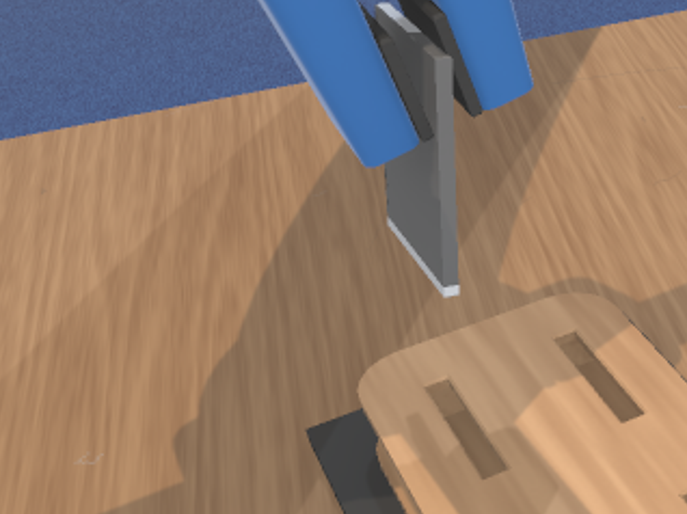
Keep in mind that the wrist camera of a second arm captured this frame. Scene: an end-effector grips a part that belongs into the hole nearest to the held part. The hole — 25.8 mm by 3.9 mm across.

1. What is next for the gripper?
Tilt the part's tail end 10° left and 5° to the near side, pivoting on its lower end. Shift the part 1.5 mm to the near side. Then slide it straight in.
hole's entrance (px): (464, 424)
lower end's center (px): (421, 259)
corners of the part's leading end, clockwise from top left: (388, 226), (402, 224), (459, 295), (443, 298)
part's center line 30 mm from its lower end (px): (411, 44)
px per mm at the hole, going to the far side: 4.1
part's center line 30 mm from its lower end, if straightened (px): (371, 55)
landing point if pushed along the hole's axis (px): (461, 418)
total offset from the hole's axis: 1.6 mm
